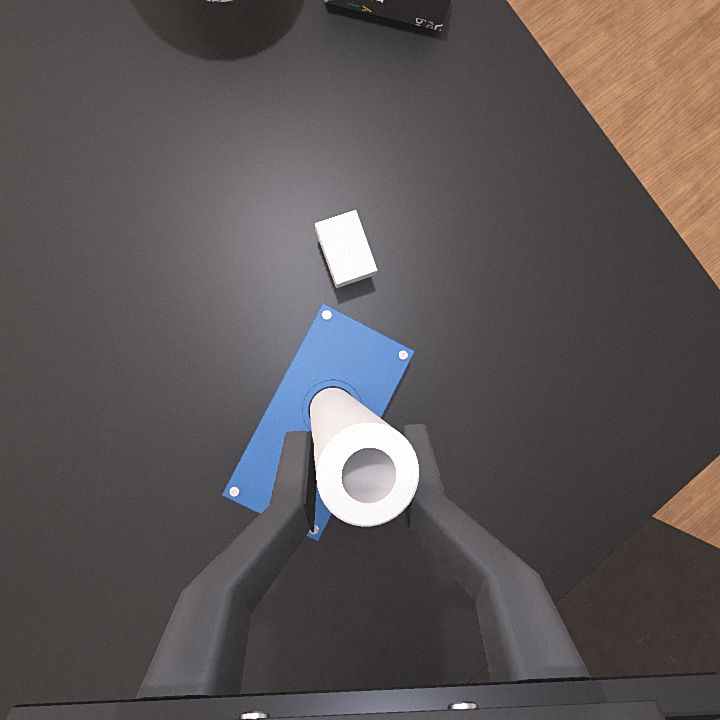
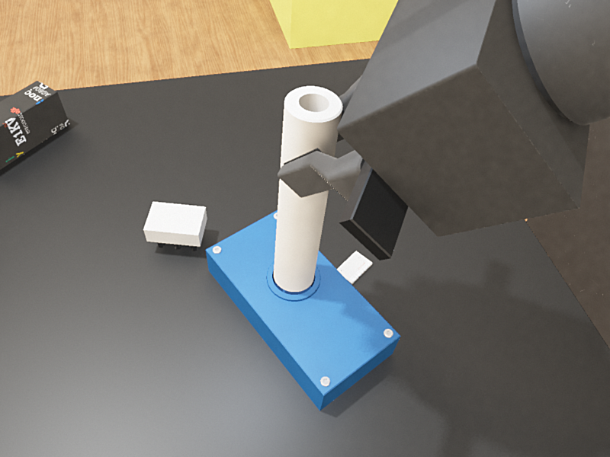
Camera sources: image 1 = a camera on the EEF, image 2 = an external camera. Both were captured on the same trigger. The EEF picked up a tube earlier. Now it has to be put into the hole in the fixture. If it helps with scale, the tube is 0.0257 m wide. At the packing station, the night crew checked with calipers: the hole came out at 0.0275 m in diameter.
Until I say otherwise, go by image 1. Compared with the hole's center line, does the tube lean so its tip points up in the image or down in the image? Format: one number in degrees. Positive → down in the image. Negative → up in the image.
0

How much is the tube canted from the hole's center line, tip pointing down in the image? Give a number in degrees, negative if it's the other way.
0

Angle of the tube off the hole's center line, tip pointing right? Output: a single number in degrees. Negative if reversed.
-3

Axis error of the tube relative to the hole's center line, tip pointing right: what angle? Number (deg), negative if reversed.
-3

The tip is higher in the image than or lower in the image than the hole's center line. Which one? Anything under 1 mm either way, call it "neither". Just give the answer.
neither

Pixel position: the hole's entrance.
(332, 410)

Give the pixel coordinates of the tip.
(332, 410)

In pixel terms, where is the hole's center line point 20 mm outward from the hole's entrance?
(333, 414)

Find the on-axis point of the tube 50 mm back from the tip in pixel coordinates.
(340, 424)

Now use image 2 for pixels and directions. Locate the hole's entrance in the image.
(293, 276)

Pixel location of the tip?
(293, 274)

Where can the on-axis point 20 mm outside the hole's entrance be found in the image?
(295, 258)

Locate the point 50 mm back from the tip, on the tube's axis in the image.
(299, 223)

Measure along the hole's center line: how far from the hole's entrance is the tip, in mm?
1.6 mm

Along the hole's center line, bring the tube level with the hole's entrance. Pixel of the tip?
(293, 276)

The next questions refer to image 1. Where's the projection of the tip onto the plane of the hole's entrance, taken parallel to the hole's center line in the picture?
(332, 410)
